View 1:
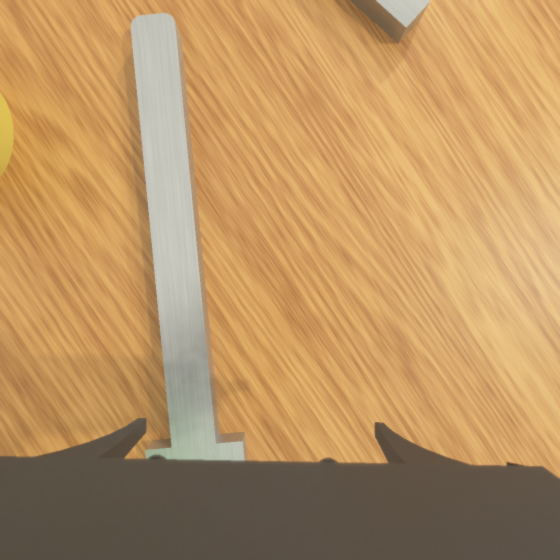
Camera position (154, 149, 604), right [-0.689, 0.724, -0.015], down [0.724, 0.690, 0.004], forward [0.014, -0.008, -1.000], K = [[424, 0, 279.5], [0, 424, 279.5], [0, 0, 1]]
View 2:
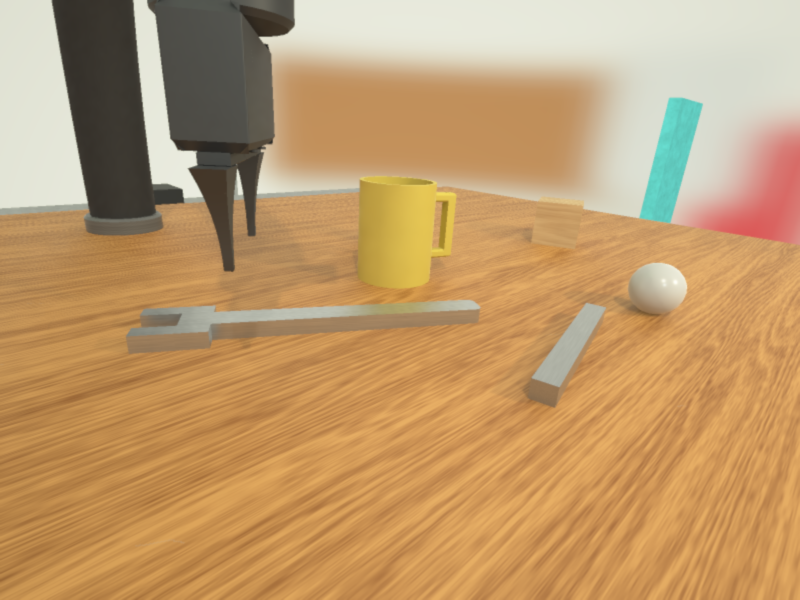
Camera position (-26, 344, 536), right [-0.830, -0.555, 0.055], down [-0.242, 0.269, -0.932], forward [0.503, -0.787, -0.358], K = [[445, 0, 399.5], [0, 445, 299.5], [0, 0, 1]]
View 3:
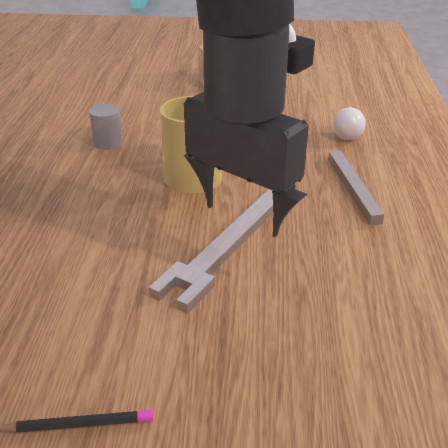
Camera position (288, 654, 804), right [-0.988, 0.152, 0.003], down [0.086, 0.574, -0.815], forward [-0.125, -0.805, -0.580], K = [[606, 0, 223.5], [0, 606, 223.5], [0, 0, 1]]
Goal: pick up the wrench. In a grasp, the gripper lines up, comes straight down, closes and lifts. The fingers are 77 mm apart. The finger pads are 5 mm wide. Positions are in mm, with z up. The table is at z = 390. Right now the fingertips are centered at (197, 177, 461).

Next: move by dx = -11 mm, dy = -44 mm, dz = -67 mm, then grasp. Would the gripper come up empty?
No
